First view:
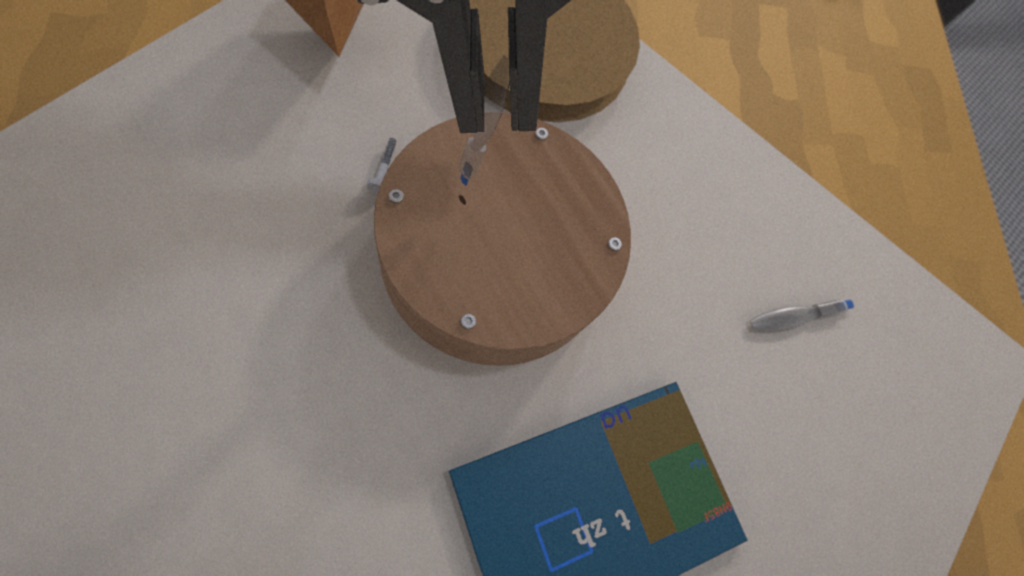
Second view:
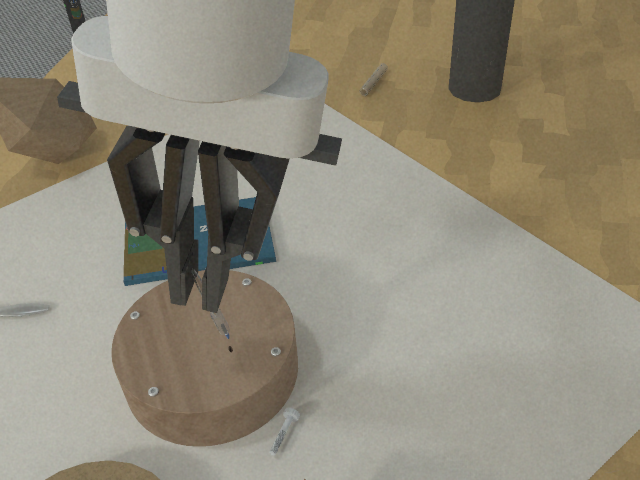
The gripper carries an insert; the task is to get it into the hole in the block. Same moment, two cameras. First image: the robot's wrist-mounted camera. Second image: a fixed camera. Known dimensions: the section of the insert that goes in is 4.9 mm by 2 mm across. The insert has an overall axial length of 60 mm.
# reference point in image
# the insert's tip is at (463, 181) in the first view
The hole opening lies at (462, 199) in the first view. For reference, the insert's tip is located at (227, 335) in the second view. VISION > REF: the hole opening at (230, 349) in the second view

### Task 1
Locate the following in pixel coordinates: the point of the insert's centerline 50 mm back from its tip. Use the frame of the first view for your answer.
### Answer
(498, 87)
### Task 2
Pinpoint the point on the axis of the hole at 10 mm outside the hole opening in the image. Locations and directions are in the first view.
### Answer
(464, 187)
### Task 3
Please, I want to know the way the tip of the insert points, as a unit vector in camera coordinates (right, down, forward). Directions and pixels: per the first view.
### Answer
[-0.29, 0.42, 0.86]
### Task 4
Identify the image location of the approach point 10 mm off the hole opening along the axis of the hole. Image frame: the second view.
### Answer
(228, 338)
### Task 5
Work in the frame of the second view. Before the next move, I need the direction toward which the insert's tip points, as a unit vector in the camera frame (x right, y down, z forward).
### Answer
[0.20, 0.65, 0.74]
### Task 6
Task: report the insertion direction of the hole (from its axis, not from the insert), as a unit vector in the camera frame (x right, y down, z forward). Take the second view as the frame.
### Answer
[0.04, 0.73, 0.68]
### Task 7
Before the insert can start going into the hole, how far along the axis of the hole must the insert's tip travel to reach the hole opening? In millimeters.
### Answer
13.6 mm
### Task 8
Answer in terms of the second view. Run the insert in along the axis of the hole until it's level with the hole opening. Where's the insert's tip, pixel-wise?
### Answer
(231, 350)
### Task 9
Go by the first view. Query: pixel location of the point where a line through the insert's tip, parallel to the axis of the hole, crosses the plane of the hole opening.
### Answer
(461, 197)
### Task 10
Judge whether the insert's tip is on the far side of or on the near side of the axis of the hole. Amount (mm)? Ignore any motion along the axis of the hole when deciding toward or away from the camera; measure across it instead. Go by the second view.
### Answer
near side, 1.2 mm
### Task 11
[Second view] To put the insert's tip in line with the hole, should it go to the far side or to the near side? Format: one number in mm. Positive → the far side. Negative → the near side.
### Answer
1.2
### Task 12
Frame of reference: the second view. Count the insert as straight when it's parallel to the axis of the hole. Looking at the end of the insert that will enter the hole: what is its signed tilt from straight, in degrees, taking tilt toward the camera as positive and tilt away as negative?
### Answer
-3°
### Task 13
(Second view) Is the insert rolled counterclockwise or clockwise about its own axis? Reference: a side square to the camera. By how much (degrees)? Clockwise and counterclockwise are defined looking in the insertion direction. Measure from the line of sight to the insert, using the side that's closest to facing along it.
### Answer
Can't tell exactly from this view: probably between 23° clockwise and 13° counterclockwise. A closer look or another angle would help.
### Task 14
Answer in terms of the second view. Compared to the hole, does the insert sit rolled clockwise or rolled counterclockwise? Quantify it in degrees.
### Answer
clockwise, 3°
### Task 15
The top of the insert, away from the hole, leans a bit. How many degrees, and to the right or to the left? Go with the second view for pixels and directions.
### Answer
10° to the left
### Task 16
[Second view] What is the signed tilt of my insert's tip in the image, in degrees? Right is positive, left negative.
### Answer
10°
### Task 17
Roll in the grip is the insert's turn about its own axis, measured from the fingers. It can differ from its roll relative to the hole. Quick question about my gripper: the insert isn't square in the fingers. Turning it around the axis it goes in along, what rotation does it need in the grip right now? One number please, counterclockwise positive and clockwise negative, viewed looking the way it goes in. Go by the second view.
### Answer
-29°
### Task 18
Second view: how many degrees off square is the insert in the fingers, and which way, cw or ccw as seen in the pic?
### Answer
29° ccw
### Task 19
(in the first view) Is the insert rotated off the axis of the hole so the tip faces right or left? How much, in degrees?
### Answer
left, 7°
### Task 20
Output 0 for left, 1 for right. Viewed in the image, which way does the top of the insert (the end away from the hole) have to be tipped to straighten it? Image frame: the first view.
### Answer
0
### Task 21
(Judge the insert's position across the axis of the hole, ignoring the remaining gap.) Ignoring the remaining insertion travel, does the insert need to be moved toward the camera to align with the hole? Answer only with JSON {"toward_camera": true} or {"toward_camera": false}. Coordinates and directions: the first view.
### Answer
{"toward_camera": true}
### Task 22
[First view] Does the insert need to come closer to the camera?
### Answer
Yes.
